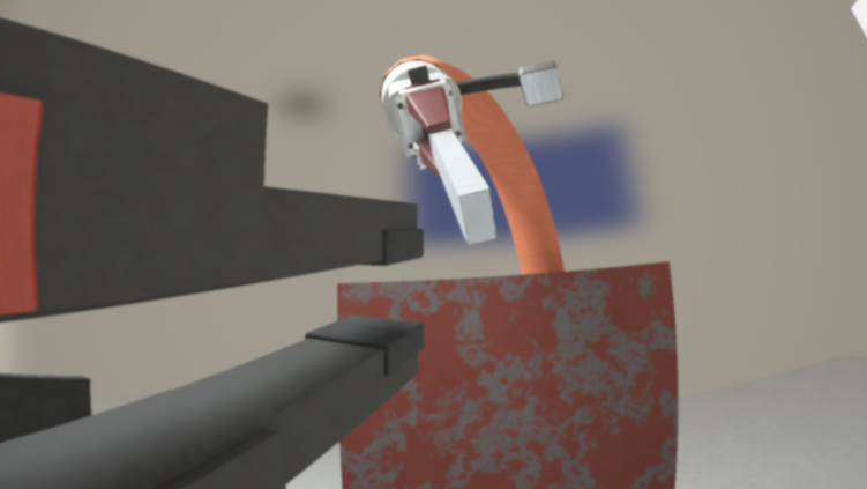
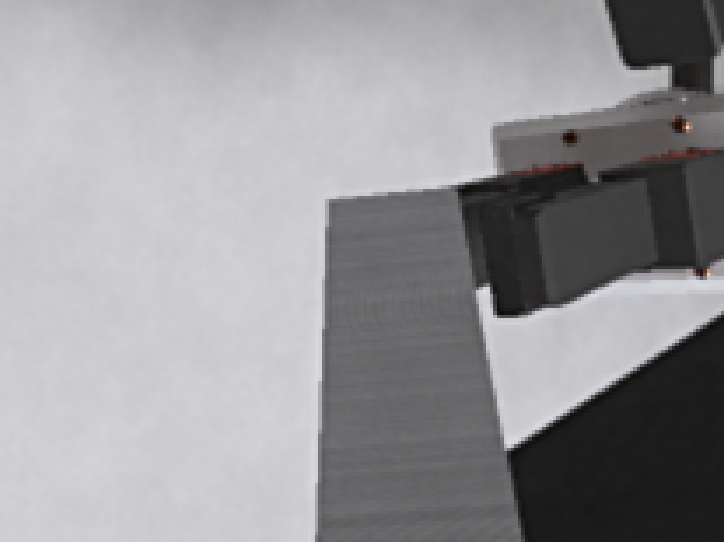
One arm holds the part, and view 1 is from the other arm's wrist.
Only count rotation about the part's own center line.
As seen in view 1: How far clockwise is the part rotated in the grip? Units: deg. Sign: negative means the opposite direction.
2
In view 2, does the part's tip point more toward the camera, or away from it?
Away
